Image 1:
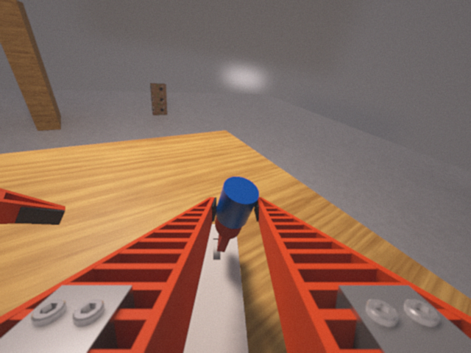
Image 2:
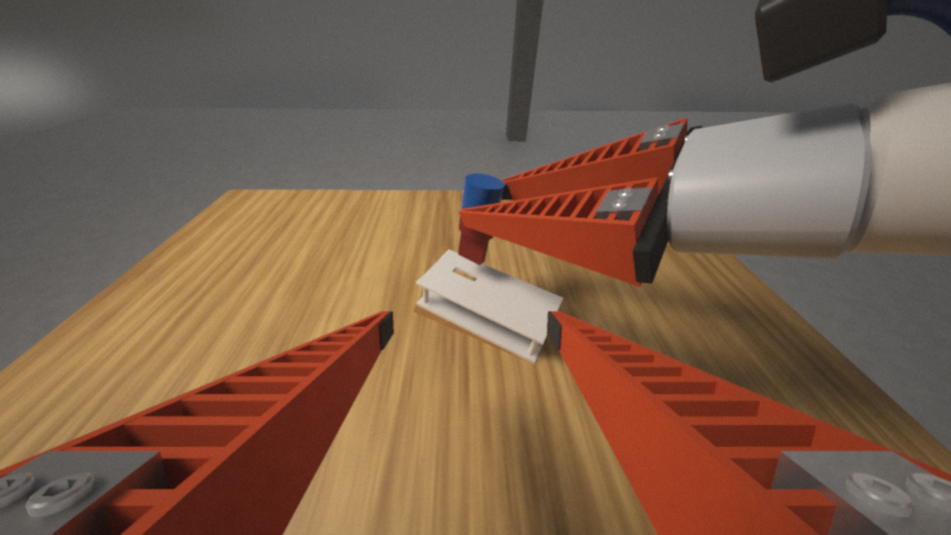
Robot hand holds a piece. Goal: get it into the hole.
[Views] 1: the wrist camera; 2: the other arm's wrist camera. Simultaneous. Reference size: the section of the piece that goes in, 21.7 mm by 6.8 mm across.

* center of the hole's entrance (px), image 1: (216, 248)
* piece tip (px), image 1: (221, 241)
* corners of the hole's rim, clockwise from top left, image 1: (213, 238), (220, 238), (220, 259), (212, 259)
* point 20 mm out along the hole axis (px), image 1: (219, 236)
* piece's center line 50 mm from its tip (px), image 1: (236, 202)
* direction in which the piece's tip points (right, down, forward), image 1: [-0.26, 0.76, 0.60]
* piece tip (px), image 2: (471, 258)
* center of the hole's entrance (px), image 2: (465, 274)
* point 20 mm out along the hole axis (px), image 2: (467, 255)
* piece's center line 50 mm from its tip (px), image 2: (481, 200)
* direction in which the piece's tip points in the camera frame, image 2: [-0.14, 0.78, 0.61]
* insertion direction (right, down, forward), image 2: [-0.10, 0.72, 0.69]
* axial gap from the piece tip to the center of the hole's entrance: 16.6 mm
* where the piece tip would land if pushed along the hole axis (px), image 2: (469, 273)
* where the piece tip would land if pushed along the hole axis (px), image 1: (219, 251)
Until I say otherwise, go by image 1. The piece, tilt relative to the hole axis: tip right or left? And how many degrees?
left, 6°
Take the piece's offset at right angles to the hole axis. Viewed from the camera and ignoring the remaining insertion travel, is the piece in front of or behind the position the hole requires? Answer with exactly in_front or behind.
in_front
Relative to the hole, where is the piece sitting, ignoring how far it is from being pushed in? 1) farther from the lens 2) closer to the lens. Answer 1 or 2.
2
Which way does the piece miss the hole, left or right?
right
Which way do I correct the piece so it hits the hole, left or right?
left
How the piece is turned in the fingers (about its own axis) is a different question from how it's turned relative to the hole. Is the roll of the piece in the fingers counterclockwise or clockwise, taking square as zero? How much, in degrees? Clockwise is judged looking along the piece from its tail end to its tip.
clockwise, 1°
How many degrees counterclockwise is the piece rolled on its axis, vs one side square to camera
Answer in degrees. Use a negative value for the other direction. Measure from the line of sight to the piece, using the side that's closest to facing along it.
14
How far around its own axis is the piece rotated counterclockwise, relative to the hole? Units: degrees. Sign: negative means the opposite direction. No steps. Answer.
-6
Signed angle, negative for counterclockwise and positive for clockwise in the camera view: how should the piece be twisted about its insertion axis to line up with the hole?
-6°
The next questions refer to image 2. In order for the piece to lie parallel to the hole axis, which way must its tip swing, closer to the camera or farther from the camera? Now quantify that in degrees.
farther, 6°
